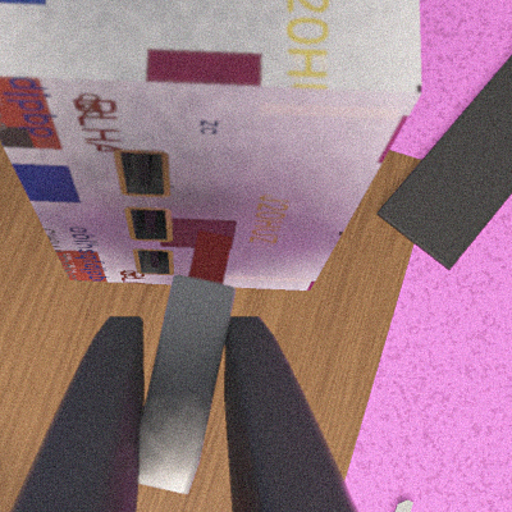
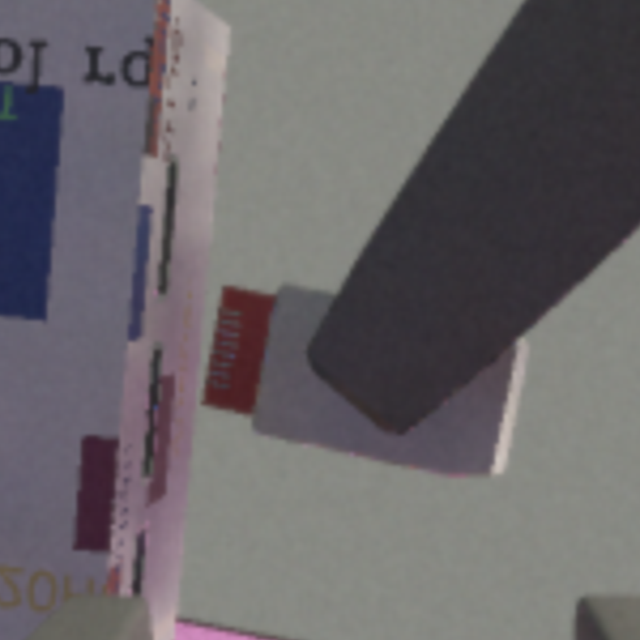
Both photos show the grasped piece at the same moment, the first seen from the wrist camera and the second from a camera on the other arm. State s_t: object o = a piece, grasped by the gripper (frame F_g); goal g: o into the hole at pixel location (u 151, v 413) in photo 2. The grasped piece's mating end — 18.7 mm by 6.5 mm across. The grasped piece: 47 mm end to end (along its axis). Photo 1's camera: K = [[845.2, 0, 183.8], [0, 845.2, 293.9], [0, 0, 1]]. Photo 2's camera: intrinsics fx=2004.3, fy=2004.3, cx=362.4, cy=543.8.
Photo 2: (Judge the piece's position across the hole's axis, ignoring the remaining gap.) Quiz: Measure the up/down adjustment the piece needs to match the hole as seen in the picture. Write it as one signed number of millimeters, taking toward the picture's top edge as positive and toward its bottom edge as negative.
-11.3 mm

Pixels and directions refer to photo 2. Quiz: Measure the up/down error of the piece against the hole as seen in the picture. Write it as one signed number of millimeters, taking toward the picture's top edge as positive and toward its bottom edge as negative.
+11.3 mm

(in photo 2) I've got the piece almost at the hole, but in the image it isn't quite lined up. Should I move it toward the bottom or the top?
bottom

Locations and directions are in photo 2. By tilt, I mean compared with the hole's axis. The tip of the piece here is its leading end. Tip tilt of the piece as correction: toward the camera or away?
As correction, the tip should be tilted 9° toward the camera.

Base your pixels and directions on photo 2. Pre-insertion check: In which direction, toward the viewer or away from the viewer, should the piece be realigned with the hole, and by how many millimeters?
Toward the viewer, 12.8 mm

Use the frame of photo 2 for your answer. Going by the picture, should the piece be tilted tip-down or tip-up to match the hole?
tip-down

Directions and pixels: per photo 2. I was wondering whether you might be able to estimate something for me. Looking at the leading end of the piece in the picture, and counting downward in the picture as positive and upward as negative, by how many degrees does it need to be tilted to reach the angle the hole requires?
+6°

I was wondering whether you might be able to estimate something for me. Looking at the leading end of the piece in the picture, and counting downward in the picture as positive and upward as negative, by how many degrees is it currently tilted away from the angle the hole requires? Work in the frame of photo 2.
-6°
